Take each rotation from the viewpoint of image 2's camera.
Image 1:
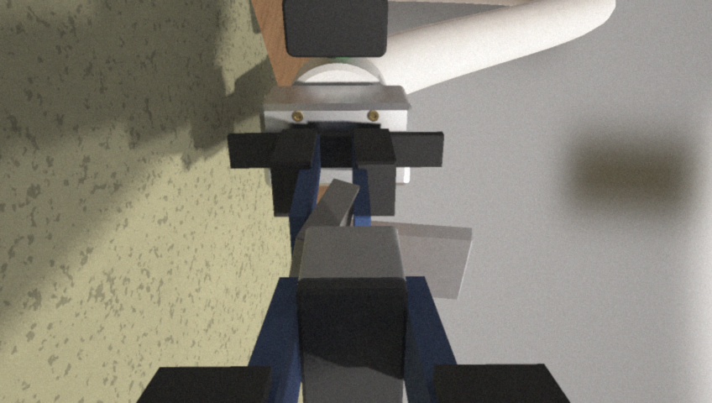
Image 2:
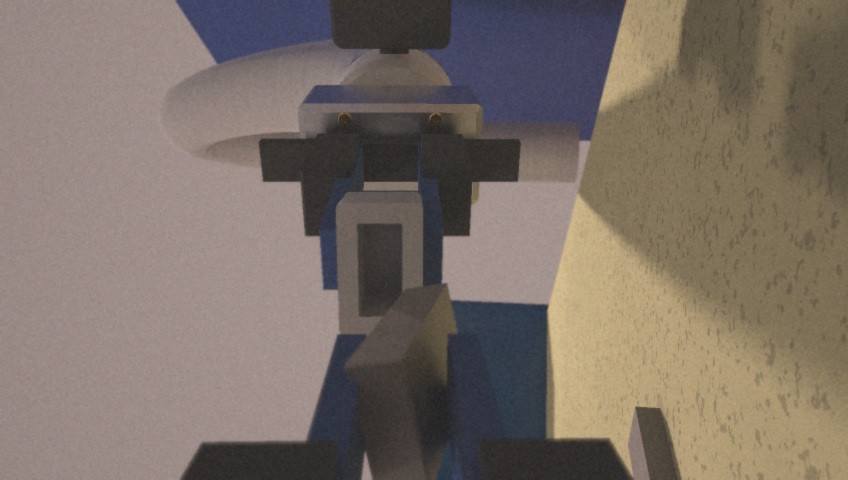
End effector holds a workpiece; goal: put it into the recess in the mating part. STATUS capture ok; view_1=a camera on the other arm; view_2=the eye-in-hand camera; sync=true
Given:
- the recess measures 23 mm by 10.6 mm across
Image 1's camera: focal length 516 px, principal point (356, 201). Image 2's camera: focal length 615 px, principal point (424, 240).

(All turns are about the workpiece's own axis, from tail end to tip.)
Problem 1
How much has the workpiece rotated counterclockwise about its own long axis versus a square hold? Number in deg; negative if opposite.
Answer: 12
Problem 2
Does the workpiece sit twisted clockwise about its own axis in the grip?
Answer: no
